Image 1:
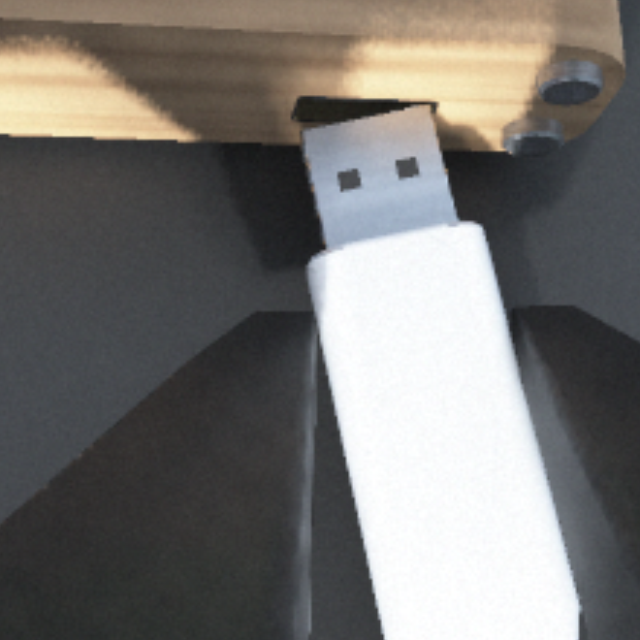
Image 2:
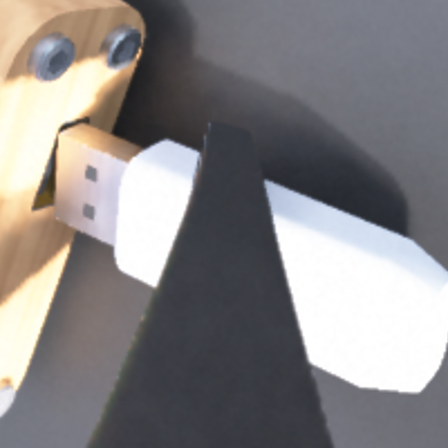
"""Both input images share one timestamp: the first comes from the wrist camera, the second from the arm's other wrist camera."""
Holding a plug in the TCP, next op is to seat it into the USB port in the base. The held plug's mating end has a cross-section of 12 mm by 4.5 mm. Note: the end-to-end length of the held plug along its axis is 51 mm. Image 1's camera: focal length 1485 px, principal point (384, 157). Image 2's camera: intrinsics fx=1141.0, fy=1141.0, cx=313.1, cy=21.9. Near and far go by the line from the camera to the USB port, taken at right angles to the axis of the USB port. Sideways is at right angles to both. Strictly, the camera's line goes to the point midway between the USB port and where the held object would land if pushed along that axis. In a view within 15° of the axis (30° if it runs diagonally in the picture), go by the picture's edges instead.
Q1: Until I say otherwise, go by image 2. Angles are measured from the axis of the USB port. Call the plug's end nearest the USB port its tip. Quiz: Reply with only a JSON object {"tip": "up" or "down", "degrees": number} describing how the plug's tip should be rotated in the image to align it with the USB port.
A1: {"tip": "up", "degrees": 10.2}
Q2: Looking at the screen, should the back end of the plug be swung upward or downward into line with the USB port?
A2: downward
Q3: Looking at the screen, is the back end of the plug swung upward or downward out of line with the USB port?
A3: upward
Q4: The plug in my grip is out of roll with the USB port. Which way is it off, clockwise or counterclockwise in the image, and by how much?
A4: Counterclockwise, by 9.5°.
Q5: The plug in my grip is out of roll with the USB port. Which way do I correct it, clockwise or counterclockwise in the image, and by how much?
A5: Clockwise, by 9.5°.
